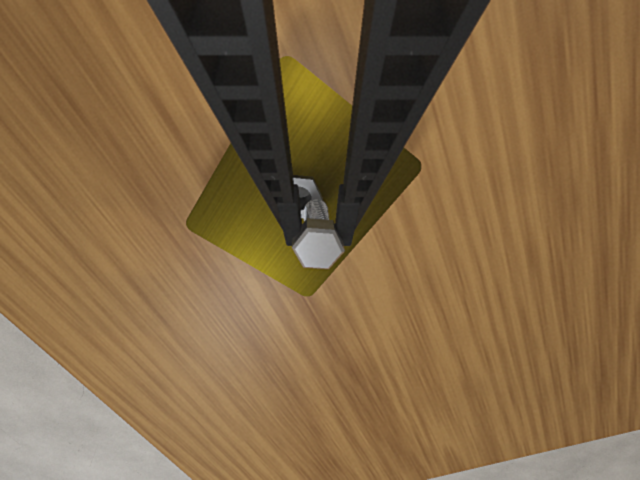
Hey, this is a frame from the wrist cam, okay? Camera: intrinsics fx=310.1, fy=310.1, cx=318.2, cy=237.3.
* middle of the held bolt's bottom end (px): [316, 209]
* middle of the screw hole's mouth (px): [298, 198]
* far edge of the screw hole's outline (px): [297, 210]
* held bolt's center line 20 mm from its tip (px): [317, 231]
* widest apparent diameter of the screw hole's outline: 25 px
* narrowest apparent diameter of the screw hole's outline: 24 px
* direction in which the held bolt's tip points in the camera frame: [-0.03, -0.49, 0.87]
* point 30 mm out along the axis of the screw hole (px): [293, 227]
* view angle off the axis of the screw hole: 19.4 degrees
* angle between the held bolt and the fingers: 54.5 degrees
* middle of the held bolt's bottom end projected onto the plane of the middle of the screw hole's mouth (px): [316, 208]
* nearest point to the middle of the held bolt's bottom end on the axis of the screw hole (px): [298, 199]
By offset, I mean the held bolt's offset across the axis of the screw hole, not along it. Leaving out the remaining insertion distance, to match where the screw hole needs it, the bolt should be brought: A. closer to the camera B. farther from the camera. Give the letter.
A
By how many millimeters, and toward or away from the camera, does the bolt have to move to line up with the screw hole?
3.4 mm toward the camera.
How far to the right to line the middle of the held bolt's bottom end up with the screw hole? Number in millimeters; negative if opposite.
-7.7
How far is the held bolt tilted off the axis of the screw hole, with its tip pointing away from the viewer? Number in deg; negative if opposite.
-3.0
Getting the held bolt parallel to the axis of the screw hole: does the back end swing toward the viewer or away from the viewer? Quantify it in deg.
3.0 degrees toward
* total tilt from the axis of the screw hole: 3.7 degrees
